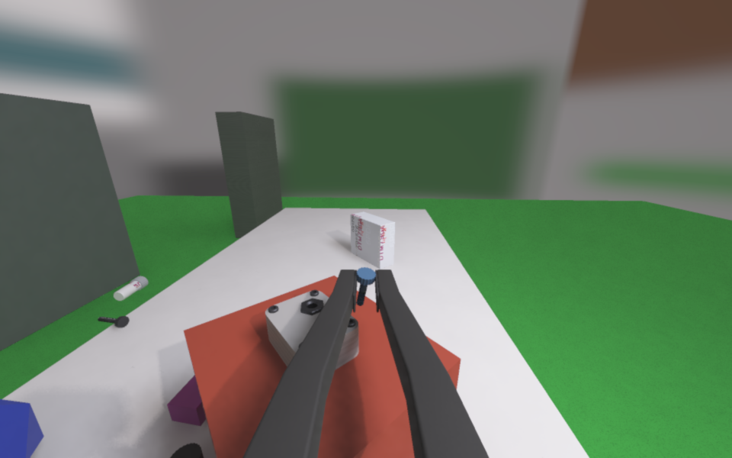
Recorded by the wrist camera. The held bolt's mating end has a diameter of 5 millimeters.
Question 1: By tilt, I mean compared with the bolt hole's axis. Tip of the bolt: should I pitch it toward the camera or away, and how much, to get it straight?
Toward, 12.6°
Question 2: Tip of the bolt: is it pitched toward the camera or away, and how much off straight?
Away, 12.6°
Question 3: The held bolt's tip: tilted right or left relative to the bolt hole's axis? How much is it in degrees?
8.1° left
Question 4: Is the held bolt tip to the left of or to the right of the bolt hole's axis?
Right
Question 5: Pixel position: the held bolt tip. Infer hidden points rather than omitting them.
(359, 303)
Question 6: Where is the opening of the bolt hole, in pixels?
(312, 304)
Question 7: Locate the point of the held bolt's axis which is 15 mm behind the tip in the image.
(363, 286)
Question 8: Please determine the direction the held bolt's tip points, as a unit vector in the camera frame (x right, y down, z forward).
[-0.17, 0.86, 0.49]
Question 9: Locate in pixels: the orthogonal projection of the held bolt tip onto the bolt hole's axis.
(312, 303)
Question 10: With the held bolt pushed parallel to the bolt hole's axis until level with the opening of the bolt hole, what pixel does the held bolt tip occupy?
(359, 304)
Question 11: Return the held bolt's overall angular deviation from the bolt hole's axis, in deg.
14.9
